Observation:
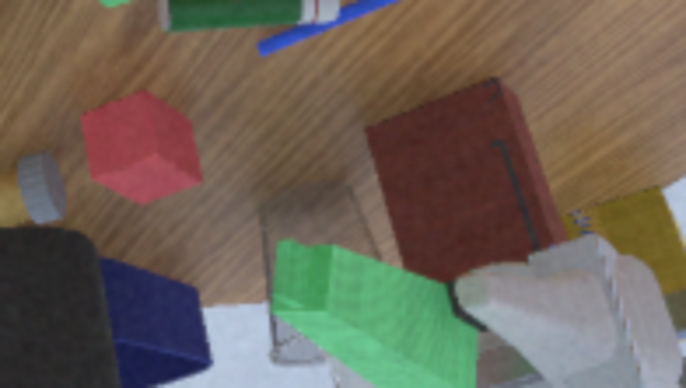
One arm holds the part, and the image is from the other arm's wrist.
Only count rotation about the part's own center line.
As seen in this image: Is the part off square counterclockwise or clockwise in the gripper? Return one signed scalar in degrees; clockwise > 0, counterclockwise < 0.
18
